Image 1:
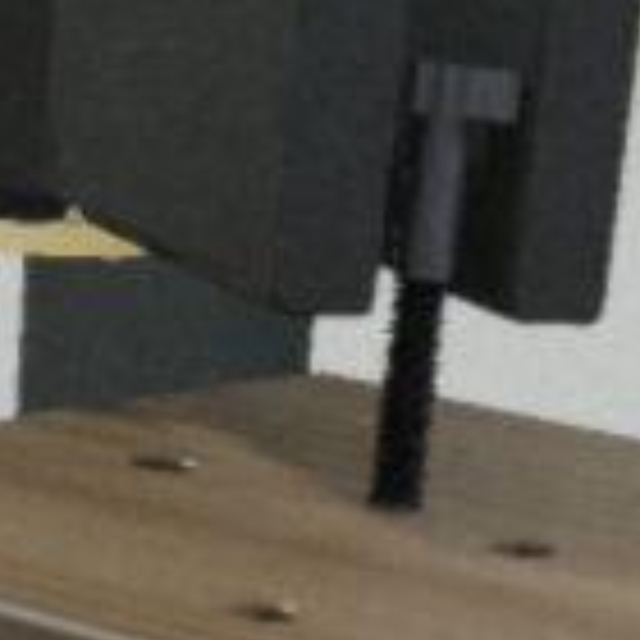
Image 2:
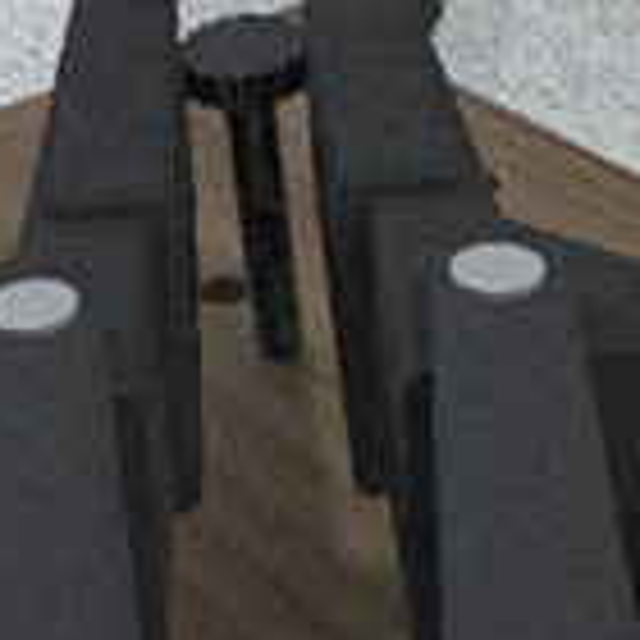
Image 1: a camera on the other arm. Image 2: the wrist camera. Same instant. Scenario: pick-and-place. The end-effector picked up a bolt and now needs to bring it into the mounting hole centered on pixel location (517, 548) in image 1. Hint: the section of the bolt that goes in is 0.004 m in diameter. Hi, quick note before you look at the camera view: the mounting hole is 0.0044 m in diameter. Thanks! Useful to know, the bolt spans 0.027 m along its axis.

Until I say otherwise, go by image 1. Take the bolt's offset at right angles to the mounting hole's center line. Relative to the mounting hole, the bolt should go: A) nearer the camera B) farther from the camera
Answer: A
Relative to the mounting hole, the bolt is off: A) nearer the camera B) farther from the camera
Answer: B
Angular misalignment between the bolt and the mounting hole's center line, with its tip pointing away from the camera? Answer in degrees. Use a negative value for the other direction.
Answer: -4.5
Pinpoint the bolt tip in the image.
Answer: (395, 506)
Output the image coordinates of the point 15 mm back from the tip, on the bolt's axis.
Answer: (422, 269)
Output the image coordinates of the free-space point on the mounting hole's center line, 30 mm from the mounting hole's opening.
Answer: (578, 49)
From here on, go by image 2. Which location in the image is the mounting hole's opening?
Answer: (226, 288)
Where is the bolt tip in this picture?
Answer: (279, 347)
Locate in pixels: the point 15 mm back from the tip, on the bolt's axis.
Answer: (260, 188)
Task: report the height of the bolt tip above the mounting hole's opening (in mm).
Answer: 0
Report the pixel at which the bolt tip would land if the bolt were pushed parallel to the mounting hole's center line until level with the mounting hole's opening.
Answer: (280, 350)
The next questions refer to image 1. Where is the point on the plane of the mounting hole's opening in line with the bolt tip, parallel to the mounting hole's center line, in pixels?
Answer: (394, 510)
